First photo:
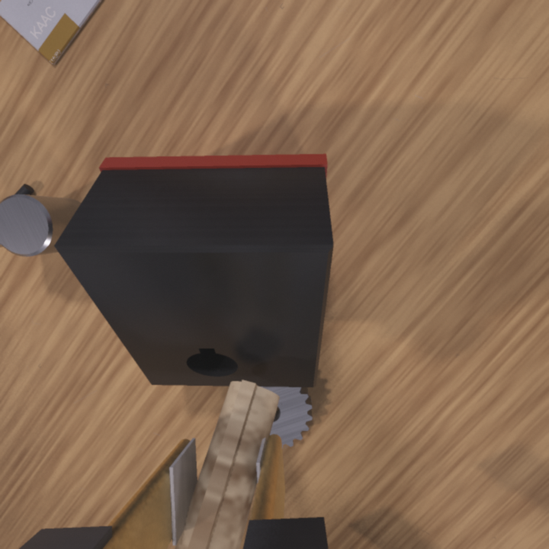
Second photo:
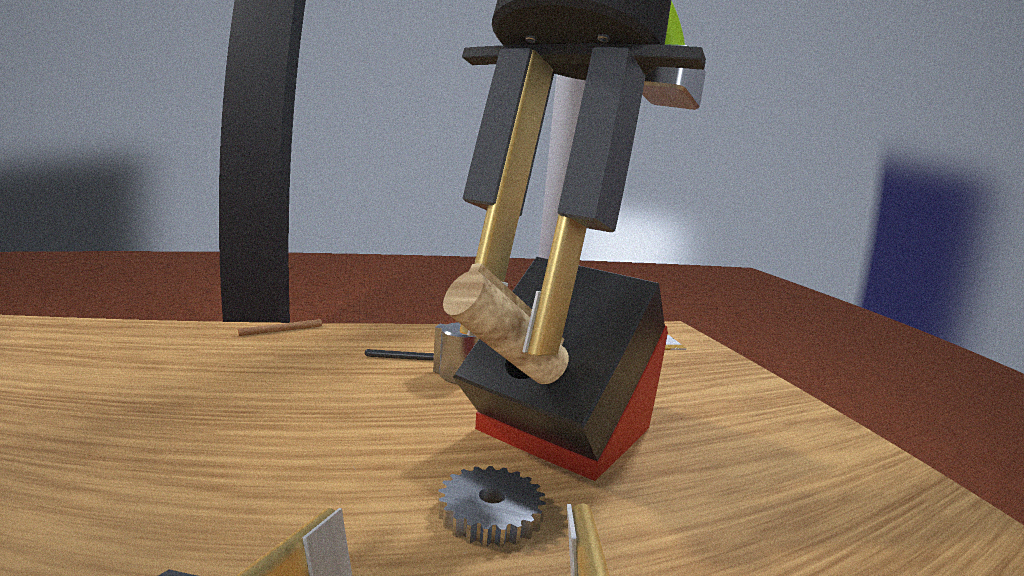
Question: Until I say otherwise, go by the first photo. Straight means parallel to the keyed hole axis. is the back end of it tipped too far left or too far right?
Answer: left

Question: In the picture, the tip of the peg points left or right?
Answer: right

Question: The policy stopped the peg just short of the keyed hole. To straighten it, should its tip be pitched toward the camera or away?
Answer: Its tip should be pitched away from the camera.

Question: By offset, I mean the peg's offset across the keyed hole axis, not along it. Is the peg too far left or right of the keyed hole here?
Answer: right

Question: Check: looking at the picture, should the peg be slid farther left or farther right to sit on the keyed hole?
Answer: Farther left
